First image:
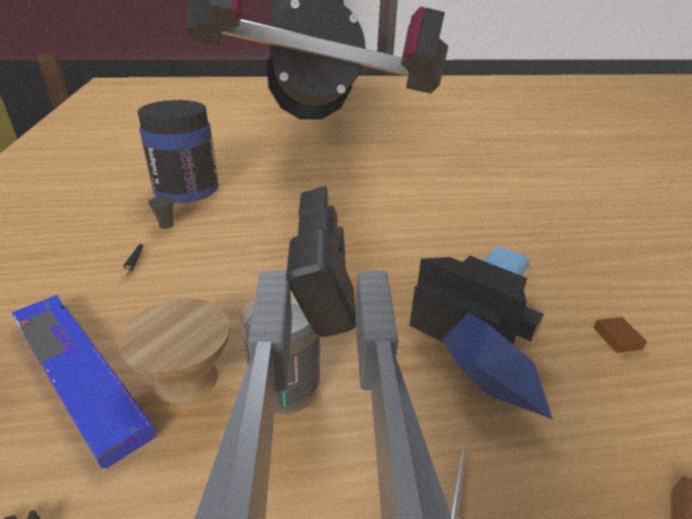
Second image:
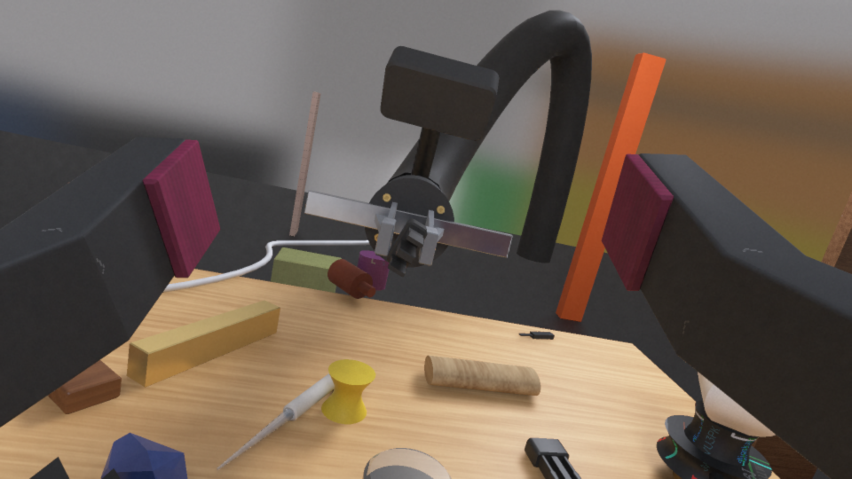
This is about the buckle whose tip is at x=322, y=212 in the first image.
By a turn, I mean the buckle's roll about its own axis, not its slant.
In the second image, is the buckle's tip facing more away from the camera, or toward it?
toward

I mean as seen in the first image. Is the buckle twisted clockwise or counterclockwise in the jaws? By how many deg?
counterclockwise, 19 degrees

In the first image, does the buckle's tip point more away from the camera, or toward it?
away
